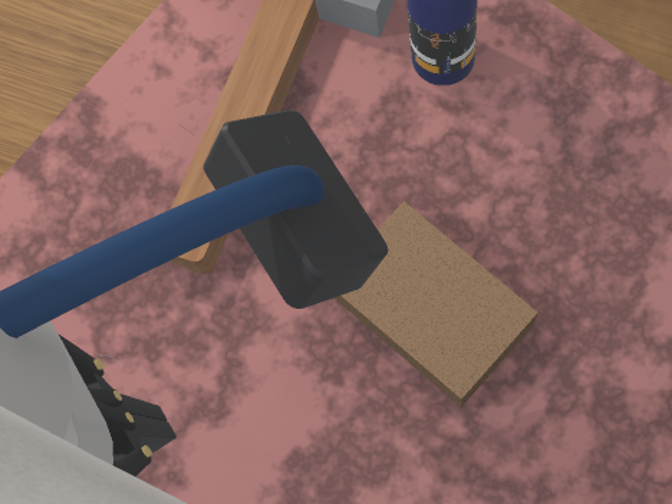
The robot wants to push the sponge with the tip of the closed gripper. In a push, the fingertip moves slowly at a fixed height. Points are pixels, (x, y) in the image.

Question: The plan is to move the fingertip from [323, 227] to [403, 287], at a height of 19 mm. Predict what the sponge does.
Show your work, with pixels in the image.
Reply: In the image, it goes mostly right.
The center of mass is at [432, 304].
The push's line passes through the center of mass.
Pushing right, through the center of mass, slides it with almost no turn.
Answer: It slides along with almost no turn.
